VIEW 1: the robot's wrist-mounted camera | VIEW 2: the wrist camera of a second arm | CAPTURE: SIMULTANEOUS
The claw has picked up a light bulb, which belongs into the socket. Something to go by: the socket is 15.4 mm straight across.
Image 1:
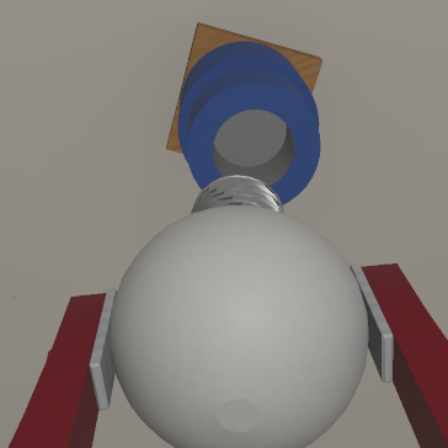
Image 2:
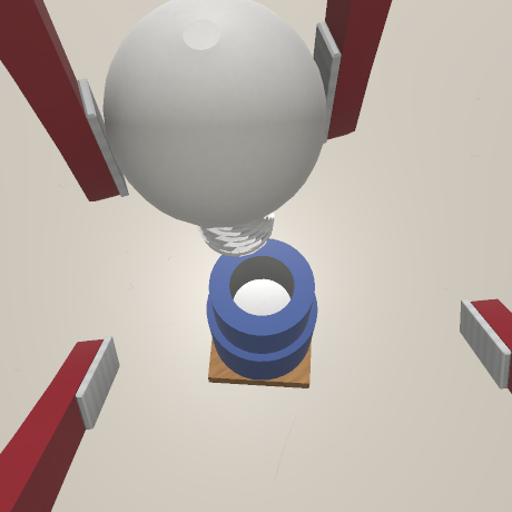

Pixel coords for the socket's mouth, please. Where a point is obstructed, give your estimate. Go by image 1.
(253, 150)
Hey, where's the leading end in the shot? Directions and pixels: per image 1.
(237, 216)
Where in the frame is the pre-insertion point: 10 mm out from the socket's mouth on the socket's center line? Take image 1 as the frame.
(258, 166)
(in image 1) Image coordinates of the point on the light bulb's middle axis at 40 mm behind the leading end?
(238, 383)
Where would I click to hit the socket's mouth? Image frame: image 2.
(261, 285)
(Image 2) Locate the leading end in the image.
(236, 223)
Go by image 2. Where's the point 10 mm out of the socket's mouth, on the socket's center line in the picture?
(261, 267)
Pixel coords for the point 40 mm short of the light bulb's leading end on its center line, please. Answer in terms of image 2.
(207, 67)
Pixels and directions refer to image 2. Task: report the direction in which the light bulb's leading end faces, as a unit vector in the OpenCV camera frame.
[0.03, 0.30, 0.95]
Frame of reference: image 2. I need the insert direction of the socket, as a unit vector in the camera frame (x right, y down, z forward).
[-0.01, 0.36, 0.93]
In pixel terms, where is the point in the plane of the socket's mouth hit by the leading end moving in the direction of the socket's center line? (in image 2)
(242, 290)
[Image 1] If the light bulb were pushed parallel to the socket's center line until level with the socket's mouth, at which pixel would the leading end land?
(228, 153)
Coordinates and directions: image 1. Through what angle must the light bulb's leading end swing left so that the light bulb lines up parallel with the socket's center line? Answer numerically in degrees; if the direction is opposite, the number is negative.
3
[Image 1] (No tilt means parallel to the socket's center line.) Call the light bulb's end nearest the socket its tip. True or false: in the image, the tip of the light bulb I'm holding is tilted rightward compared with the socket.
True
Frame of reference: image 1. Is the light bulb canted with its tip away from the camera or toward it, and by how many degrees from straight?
Tip toward the camera, 2°
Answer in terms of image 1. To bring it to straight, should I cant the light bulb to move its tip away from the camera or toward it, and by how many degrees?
Tip away from the camera, 2°
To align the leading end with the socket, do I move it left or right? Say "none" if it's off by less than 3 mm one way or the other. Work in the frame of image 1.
Right
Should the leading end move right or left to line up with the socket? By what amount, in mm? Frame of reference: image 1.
Right, 4.7 mm
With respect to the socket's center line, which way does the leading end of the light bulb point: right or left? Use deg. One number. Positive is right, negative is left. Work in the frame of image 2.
2
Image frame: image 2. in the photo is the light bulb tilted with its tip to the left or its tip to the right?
right
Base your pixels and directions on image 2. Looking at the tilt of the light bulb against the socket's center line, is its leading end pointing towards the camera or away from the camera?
Away
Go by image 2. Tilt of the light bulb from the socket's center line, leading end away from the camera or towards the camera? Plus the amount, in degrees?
Away, 3 degrees
